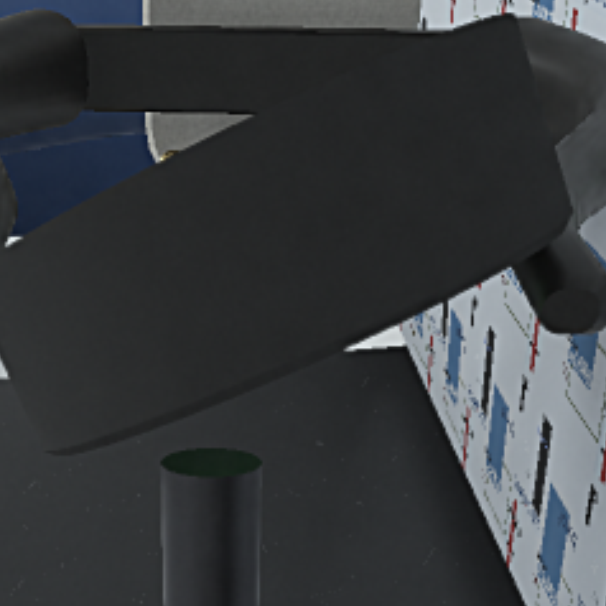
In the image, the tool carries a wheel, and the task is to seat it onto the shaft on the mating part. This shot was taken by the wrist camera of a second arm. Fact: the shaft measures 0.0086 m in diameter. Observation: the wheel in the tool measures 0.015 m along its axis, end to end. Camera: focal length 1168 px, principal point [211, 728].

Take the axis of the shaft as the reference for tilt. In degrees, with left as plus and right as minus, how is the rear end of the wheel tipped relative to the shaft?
+24°

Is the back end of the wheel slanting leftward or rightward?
It slants leftward.

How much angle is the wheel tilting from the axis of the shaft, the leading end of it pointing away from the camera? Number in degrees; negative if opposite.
-7

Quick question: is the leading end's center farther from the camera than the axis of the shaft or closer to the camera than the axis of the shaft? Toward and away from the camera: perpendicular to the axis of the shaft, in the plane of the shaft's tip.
farther

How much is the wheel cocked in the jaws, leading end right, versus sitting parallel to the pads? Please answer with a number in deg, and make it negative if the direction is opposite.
25

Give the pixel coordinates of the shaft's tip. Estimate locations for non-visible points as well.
[211, 462]

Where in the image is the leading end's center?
[298, 341]

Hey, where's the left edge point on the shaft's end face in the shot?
[160, 461]

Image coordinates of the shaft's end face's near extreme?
[209, 477]

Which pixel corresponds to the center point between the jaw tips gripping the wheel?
[245, 303]

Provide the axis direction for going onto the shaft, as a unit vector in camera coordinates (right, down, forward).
[0.00, 0.87, 0.49]

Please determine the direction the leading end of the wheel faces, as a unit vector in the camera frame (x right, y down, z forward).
[0.40, 0.86, 0.33]

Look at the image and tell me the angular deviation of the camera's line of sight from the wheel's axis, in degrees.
86 degrees

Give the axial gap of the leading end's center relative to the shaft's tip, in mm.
9.3 mm

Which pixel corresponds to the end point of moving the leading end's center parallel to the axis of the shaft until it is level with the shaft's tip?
[294, 453]

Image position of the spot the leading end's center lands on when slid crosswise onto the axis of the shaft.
[211, 347]
